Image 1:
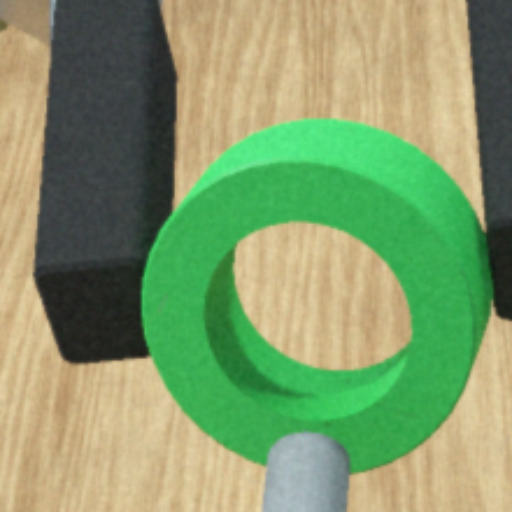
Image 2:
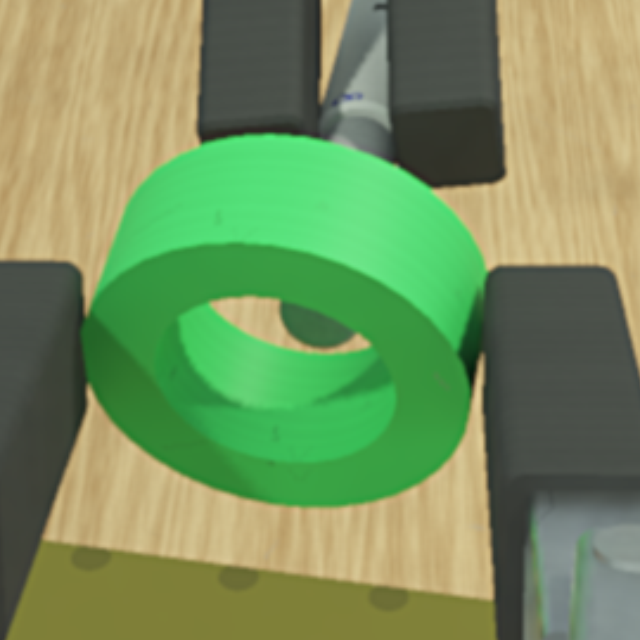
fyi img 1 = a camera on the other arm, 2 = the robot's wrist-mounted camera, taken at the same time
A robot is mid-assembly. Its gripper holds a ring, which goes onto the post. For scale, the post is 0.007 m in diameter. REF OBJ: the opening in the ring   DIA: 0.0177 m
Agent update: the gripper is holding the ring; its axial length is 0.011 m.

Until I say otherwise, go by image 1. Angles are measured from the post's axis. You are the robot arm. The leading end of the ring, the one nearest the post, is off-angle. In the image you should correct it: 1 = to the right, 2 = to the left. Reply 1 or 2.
1

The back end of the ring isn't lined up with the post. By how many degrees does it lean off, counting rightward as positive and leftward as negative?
+9°

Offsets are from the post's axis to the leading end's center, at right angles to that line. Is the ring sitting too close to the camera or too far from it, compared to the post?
Too close

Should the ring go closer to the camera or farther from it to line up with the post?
Farther

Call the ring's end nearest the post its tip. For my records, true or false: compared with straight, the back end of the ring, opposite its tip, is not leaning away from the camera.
False

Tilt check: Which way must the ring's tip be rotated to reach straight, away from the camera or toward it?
The tip must be rotated 19° away from the camera.

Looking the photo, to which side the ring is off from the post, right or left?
Left
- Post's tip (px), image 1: [309, 457]
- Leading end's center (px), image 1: [307, 323]
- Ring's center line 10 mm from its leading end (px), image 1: [330, 281]
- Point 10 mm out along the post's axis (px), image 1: [317, 376]
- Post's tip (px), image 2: [320, 314]
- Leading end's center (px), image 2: [304, 273]
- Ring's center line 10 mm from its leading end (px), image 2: [277, 371]
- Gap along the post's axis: 8 mm
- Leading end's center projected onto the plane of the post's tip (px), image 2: [315, 227]
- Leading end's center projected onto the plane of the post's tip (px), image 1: [300, 390]

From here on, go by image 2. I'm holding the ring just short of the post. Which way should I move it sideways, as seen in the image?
Right.

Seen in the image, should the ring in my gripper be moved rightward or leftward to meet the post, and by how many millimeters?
Rightward, 2 mm
